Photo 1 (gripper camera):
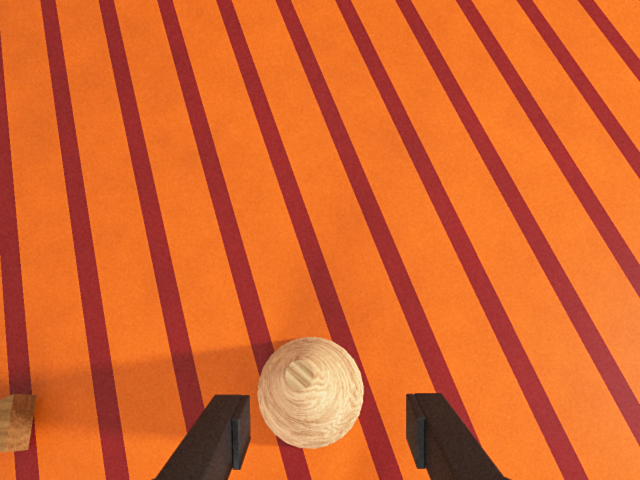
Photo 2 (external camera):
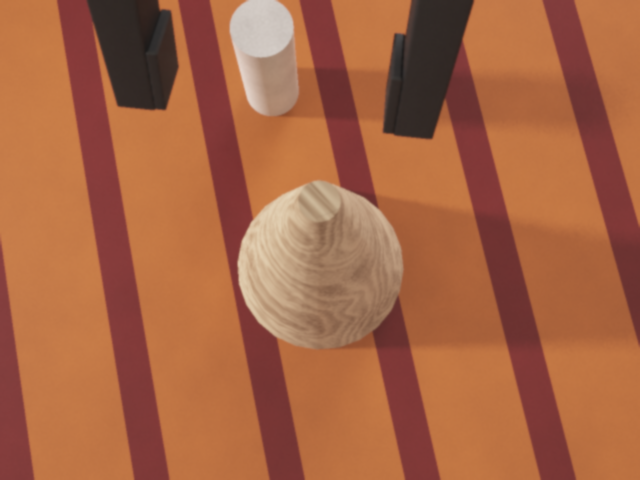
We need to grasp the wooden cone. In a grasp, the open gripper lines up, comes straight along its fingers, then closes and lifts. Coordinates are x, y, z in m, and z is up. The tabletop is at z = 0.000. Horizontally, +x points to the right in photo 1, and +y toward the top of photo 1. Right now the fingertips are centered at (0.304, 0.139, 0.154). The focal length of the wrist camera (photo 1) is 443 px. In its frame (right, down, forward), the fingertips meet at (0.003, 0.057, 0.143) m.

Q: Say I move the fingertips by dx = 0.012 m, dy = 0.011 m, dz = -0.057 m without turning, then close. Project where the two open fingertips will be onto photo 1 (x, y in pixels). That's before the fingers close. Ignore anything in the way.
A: (299, 389) and (410, 388)

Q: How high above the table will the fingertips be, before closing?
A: 0.097 m

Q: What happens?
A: A finger hits the wooden cone on the way in.

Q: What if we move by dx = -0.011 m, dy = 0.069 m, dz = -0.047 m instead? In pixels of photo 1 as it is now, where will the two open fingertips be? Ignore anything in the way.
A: (252, 261) and (357, 260)

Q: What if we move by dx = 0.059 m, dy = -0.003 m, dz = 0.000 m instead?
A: (436, 426) and (595, 425)
